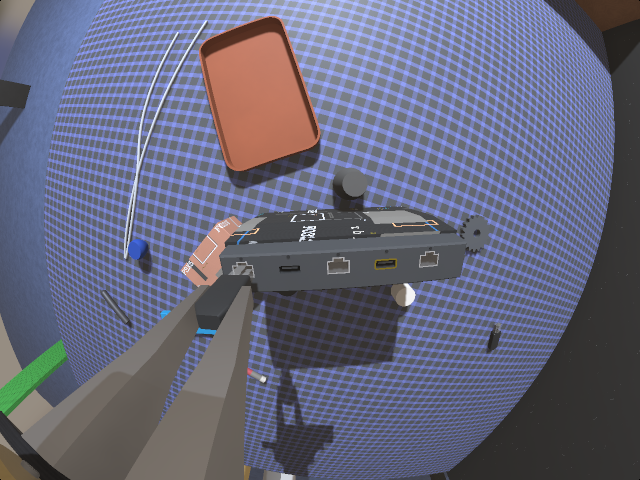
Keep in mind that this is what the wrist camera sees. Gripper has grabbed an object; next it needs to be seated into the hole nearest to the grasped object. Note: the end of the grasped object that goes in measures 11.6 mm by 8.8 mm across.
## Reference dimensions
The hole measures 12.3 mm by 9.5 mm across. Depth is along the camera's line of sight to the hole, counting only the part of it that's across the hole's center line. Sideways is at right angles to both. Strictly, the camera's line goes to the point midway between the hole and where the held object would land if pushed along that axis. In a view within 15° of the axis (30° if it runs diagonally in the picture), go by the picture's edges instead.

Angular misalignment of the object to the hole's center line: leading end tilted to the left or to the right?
Right

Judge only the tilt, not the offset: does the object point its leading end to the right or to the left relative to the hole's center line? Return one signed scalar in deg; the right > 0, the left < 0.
4

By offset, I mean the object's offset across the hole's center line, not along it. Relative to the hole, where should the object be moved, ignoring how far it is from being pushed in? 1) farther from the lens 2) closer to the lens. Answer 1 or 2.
1

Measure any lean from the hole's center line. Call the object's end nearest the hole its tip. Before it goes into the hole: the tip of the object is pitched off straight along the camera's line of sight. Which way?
Away from the lens

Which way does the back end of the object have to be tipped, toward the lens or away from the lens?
Away from the lens
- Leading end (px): [243, 274]
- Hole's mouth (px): [243, 271]
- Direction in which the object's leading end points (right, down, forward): [-0.01, -0.24, 0.97]
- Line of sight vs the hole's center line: 32°
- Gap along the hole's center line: 8 mm
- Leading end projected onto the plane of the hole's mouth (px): [246, 268]
